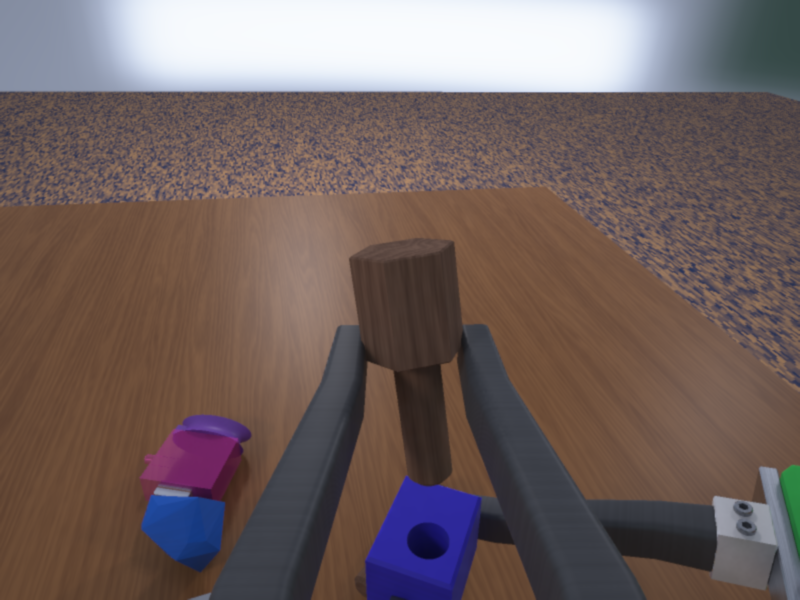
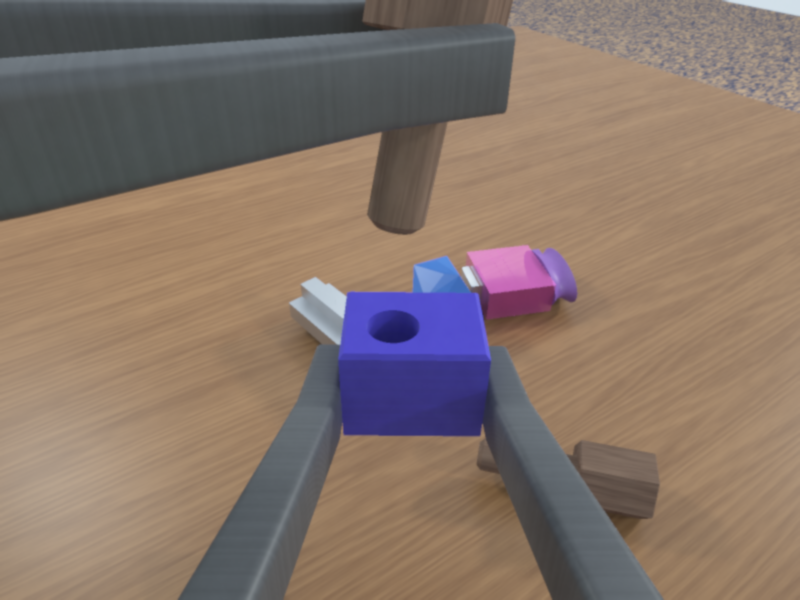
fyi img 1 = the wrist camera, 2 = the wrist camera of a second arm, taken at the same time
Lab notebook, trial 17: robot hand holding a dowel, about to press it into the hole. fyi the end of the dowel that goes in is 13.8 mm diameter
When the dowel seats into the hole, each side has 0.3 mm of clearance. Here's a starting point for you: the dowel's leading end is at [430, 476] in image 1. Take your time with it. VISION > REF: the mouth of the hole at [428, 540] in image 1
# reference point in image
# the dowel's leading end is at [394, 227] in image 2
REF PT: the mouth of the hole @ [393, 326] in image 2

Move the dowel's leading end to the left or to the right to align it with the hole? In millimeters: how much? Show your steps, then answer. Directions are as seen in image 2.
Tip at [394, 227], hole at [393, 326]
Gap along the axis ≈ 29.7 mm
Pushed straight in, it lands at [393, 326]
Its miss has a component of 0.3 px to the right
Scale that way ≈ 3.75 px/mm
Offset = 0.3 / 3.75 = 0.1 mm
Answer: Left, 0.1 mm
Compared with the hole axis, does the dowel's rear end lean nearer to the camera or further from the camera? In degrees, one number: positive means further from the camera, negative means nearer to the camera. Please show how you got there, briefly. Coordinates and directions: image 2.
If it were straight, the dowel would be seen about 61° from end-on
It's seen about 73° from end-on
Its rear end leans 73 - 61 = 12° further from the camera, so its tip points nearer to the camera
Answer: 12
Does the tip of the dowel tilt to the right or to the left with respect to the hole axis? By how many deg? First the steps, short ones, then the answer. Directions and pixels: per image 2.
Tip at [394, 227]
30 mm back along its center line: [420, 95]
If it were straight, that would be at [395, 98]
The difference has a component of 26.1 px to the right
At about 4.76 px/mm, that's 26.1 / 4.76 = 5.5 mm
Its rear end leans asin(5.5 / 30) = 11° that way, so its tip points to the left
Answer: Left, 11°
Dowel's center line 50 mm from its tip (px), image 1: [411, 322]
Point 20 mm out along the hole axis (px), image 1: [429, 498]
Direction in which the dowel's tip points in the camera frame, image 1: [0.12, 0.95, 0.28]
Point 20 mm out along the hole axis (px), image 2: [393, 262]
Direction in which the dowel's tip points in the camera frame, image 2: [-0.19, 0.90, 0.40]
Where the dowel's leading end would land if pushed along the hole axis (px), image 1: [428, 540]
